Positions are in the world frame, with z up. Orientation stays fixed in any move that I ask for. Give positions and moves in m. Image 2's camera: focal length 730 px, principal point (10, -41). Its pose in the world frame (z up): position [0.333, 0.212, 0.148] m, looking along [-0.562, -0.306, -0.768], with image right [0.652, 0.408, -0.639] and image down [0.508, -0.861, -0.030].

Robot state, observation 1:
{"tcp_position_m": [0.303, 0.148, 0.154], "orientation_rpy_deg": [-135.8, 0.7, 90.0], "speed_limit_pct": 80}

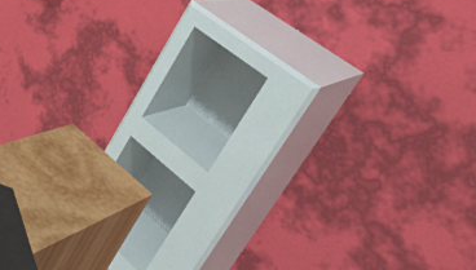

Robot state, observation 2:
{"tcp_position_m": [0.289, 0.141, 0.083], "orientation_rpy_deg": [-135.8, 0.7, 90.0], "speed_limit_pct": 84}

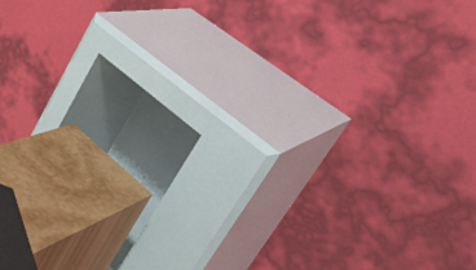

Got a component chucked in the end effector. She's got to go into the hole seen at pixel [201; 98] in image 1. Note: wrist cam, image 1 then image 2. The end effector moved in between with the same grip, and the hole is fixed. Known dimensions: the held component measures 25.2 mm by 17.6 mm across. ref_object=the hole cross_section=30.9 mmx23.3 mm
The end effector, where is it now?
[0.289, 0.141, 0.083]
